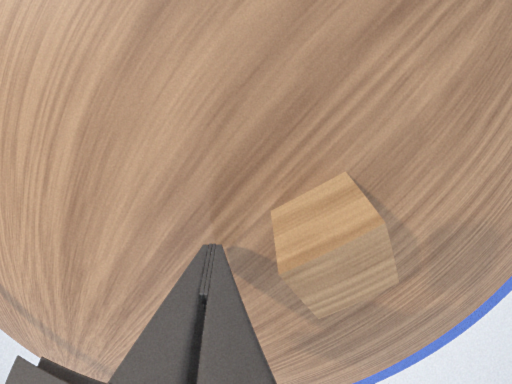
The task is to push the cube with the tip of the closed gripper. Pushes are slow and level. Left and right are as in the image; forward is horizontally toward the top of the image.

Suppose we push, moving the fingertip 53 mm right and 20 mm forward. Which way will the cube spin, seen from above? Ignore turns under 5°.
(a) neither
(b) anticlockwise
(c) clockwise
c

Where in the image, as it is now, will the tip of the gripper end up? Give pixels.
(325, 222)

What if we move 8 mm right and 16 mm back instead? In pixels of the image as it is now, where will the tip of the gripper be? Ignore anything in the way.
(232, 276)
